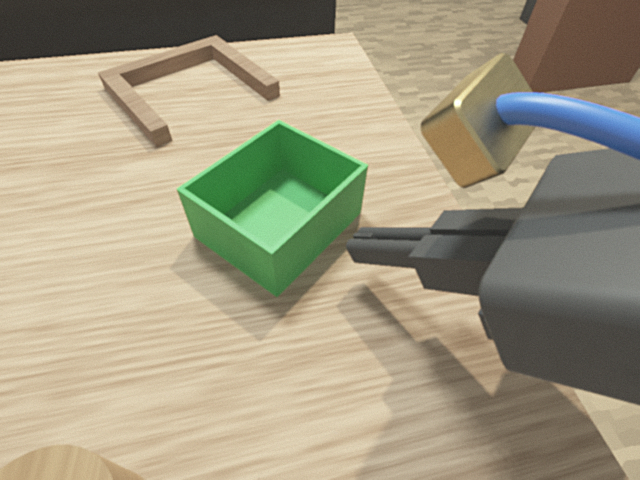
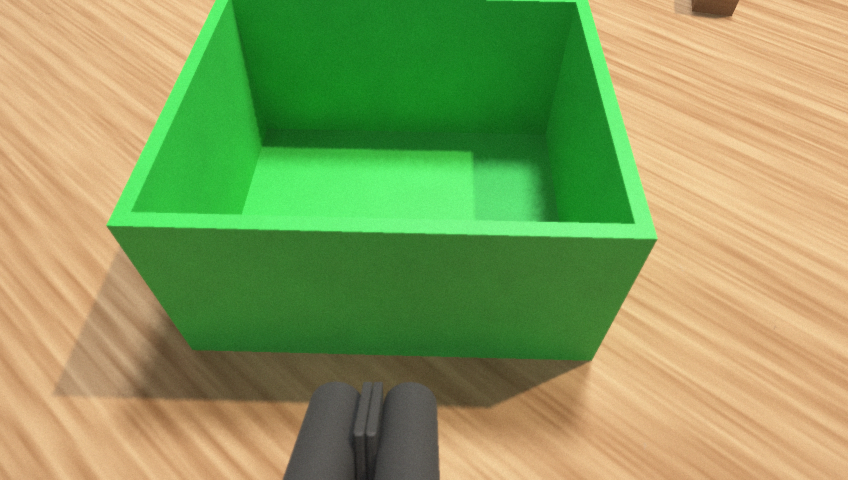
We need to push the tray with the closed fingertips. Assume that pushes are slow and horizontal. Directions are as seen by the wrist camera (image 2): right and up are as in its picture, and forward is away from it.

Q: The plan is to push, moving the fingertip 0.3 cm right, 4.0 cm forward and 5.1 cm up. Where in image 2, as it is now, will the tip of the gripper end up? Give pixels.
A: [397, 197]

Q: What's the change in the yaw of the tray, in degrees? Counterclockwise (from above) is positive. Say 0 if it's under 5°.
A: 0
